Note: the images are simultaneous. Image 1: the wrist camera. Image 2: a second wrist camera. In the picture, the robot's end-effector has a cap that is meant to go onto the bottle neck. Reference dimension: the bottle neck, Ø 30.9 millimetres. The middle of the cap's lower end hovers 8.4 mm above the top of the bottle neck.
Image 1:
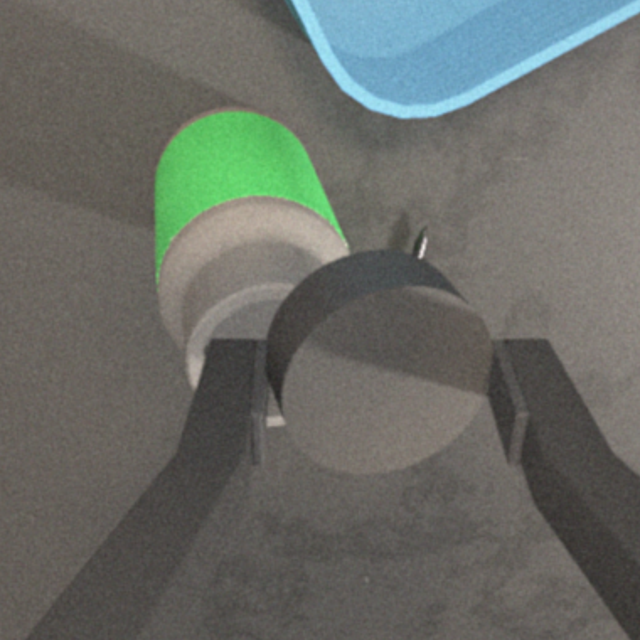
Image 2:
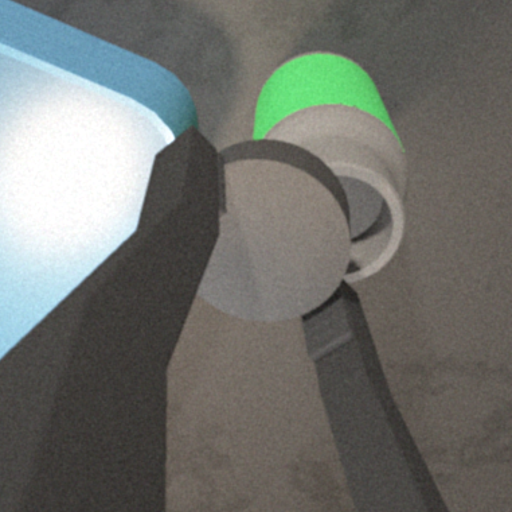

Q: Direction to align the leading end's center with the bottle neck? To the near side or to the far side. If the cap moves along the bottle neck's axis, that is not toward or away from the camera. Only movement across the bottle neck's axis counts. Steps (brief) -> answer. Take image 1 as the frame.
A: Image 1: leading end at [364, 343], bottle neck at [273, 360]
Image 2: leading end at [266, 217], bottle neck at [334, 227]
Let g be the gap along the axis, d the offset away from image 1's camera, and s the offset to the right in image 1
s ≈ 16.1 mm
In image 1 it looks 0.4 mm out along the axis: 0.58 g + 0.81 d - 0.08 s = 0.4
In image 2 it looks -4.1 mm out along the axis: 0.47 g - 0.6 d - 0.64 s = -4.1
Solving: g = 8.3 mm, d = -3.8 mm
Answer: Far side
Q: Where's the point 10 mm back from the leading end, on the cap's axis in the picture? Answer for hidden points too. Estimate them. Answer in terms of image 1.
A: [384, 375]
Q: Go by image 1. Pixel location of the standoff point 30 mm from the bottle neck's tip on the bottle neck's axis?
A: [297, 474]
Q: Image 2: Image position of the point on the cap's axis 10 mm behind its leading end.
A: [260, 237]
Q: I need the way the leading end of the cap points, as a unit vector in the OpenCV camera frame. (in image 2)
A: [0.19, -0.37, 0.91]
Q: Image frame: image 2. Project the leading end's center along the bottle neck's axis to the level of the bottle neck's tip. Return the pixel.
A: [266, 200]
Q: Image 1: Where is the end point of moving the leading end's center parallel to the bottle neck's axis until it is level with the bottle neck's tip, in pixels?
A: [354, 317]
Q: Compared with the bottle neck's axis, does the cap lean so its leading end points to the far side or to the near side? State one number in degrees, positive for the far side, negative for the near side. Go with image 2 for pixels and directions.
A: 4
